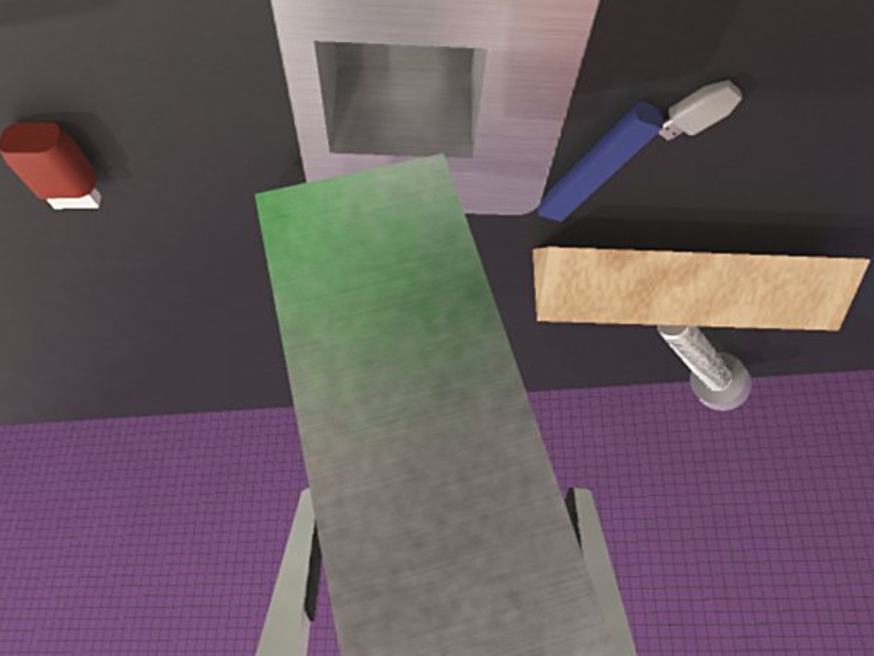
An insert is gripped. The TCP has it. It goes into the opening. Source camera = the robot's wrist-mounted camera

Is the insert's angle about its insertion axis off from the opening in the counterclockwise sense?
Yes.
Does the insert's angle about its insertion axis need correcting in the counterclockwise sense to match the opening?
No.
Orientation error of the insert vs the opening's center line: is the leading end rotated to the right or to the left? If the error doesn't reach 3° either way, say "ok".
Left
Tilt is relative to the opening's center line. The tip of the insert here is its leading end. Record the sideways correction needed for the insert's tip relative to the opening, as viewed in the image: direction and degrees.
Right, 15°
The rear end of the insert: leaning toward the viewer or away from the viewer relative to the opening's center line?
Toward
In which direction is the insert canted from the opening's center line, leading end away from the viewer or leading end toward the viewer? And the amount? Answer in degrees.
Away, 3°
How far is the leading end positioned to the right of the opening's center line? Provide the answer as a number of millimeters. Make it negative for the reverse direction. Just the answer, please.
-7.6
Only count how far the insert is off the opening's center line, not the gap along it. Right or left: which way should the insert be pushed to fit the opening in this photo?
It should be pushed to the right.
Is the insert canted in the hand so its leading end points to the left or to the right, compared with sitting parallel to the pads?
Left
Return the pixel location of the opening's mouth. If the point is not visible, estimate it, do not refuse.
(401, 105)
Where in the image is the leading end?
(361, 228)
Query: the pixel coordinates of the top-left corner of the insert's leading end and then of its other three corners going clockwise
(254, 194), (443, 153), (444, 255), (292, 290)
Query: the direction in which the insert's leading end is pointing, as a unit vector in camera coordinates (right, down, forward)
[-0.26, -0.86, 0.44]
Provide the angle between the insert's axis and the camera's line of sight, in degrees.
55°
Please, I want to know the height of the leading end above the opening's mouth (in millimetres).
34.8 mm
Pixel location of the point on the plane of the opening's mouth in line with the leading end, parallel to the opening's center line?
(369, 103)
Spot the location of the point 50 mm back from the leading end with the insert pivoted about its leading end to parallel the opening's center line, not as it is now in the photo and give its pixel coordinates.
(346, 458)
